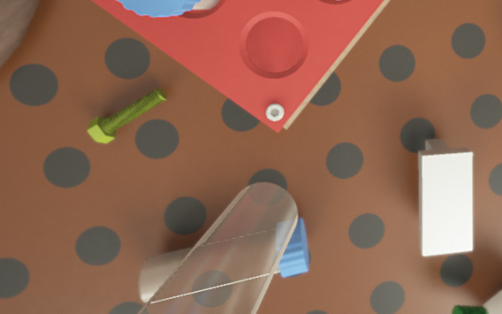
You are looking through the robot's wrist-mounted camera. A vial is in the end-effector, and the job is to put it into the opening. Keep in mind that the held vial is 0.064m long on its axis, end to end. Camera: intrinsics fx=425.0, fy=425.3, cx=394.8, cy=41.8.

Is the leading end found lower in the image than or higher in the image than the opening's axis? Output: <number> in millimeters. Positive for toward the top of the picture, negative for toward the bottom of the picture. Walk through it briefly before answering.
Leading end at (265, 212), opening at (274, 45)
Gap along the axis ≈ 41.3 mm
Pushed straight in, it lands at (279, 158)
Its miss has a component of 113.4 px toward the bottom of the picture
Scale that way ≈ 2.8 px/mm
Offset = 113.4 / 2.8 = 40.5 mm
=> -40.5
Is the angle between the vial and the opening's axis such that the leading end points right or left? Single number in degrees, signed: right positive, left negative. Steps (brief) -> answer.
Leading end at (265, 212)
30 mm back along its center line: (217, 288)
If it were straight, that would be at (247, 285)
The difference has a component of 30.6 px left
At about 5.55 px/mm, that's 30.6 / 5.55 = 5.5 mm
Its rear end leans asin(5.5 / 30) = 11° that way, so its leading end points right
=> 11
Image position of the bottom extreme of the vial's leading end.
(266, 241)
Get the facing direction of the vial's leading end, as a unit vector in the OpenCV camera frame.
[0.00, -0.08, 1.00]
